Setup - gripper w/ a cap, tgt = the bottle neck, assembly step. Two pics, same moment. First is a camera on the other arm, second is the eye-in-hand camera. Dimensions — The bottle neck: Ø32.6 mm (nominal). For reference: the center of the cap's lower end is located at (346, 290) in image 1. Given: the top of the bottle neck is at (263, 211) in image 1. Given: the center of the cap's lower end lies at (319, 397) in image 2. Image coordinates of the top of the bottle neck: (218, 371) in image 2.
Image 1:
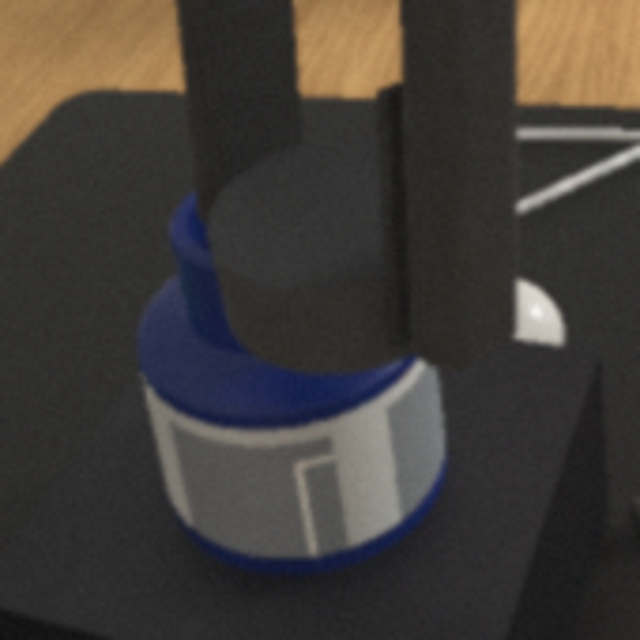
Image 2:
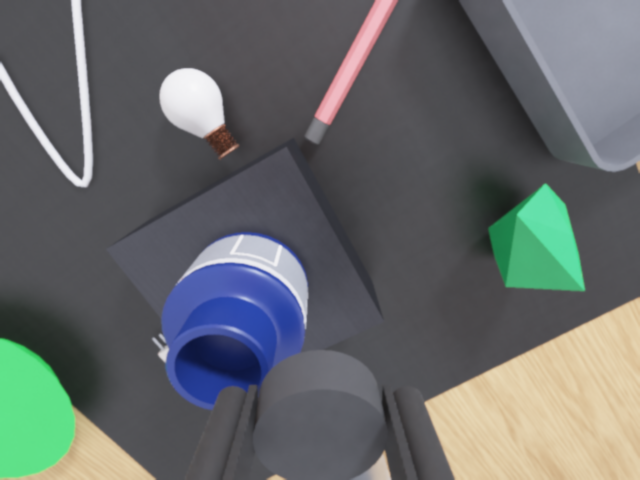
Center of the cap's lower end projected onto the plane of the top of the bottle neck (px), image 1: (349, 306)
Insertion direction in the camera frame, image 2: [0.00, -0.34, 0.94]
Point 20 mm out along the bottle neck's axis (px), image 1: (246, 108)
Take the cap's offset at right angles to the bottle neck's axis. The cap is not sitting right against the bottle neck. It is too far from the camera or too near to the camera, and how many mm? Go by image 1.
Too near to the camera, by 30.0 mm.
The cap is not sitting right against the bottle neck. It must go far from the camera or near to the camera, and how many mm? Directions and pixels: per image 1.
Far from the camera, by 30.0 mm.
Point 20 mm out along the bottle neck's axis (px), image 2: (198, 423)
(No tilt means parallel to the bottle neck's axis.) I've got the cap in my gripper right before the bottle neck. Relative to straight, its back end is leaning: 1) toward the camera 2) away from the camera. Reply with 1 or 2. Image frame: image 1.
1
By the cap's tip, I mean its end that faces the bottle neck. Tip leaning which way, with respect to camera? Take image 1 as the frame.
Away from the camera.
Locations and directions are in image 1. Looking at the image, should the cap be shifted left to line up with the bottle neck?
Yes
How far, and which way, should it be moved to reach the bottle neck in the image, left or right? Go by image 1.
11.0 mm left
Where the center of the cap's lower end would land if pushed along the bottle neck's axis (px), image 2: (319, 390)
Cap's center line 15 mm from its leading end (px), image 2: (320, 440)
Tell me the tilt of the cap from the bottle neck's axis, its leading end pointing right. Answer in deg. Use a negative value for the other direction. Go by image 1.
2
